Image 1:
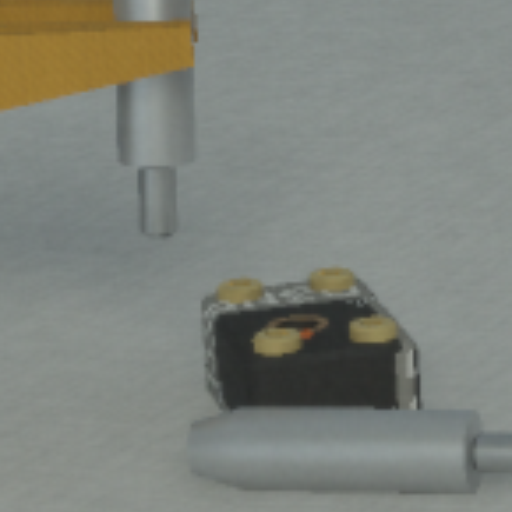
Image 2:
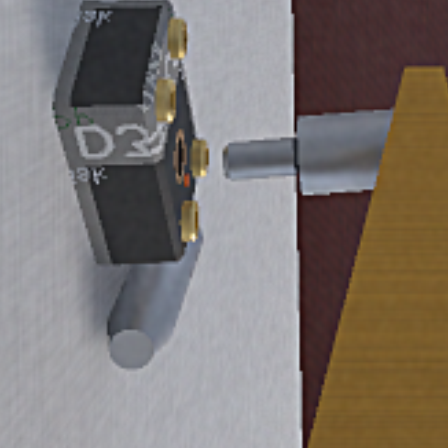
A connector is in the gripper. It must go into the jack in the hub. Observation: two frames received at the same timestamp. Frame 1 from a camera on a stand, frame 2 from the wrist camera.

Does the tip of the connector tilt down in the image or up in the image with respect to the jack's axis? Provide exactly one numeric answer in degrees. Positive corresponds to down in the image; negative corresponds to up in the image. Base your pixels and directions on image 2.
3
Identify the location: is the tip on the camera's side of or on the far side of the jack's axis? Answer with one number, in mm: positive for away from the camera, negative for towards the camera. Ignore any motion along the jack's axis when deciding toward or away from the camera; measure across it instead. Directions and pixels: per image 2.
-23.5
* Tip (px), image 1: (158, 235)
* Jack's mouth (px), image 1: (297, 324)
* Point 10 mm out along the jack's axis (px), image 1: (292, 256)
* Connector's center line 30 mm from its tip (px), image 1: (153, 29)
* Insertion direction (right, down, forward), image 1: [0.08, 0.97, 0.25]
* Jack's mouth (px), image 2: (179, 156)
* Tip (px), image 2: (224, 162)
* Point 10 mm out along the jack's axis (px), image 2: (240, 154)
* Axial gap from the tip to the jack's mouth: 10.9 mm
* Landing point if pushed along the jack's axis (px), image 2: (149, 164)
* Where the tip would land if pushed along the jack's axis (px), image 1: (164, 308)
